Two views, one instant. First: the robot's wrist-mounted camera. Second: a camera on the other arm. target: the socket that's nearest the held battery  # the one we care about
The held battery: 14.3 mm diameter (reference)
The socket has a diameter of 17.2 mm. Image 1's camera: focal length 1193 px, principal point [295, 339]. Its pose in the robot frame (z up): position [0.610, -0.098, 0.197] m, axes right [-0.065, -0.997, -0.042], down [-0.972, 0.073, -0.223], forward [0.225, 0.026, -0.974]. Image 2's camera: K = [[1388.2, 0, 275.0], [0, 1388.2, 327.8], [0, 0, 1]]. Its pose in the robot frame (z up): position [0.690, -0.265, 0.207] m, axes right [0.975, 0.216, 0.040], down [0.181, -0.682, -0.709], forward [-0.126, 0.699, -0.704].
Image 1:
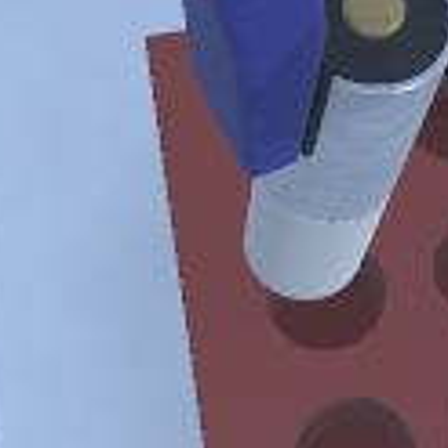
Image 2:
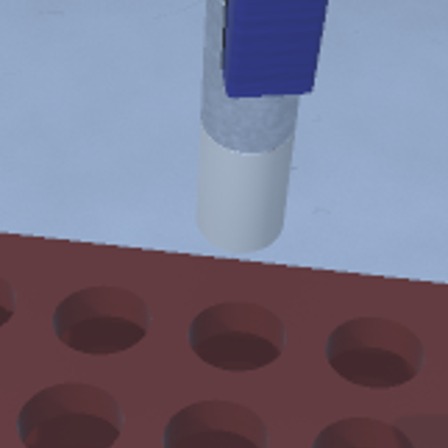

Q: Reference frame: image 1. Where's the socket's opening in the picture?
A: [324, 291]
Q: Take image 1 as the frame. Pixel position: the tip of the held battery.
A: [303, 245]
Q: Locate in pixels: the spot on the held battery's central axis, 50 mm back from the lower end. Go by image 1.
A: [372, 13]
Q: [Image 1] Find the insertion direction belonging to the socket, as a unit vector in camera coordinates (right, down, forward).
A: [0.04, 0.22, 0.97]
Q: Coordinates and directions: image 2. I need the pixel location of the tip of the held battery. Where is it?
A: [240, 220]
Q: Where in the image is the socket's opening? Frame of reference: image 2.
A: [237, 335]
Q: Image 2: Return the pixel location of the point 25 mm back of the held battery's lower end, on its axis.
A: [249, 111]
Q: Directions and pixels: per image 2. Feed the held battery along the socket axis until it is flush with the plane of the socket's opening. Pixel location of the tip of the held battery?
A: [236, 326]
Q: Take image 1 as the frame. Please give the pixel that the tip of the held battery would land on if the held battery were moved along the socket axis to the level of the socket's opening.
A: [309, 296]
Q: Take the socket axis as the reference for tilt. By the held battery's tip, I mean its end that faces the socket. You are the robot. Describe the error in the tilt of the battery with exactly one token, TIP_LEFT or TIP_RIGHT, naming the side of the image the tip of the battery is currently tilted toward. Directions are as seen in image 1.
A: TIP_LEFT
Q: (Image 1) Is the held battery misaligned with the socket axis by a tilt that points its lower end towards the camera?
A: yes
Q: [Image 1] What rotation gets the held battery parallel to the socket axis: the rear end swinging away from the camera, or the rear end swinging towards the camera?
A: towards
